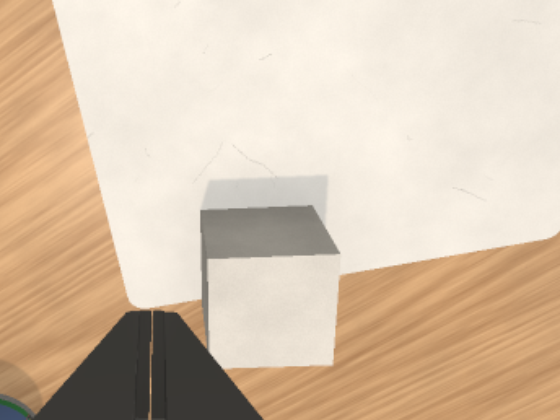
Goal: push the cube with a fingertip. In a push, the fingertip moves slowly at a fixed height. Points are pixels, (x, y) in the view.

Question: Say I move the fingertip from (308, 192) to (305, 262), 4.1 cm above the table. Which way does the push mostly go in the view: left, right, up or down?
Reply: down

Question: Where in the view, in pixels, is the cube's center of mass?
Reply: (263, 283)

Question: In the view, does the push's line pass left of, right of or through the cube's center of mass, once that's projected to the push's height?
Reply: Right of it

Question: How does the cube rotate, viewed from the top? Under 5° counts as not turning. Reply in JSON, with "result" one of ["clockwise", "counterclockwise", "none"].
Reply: {"result": "clockwise"}
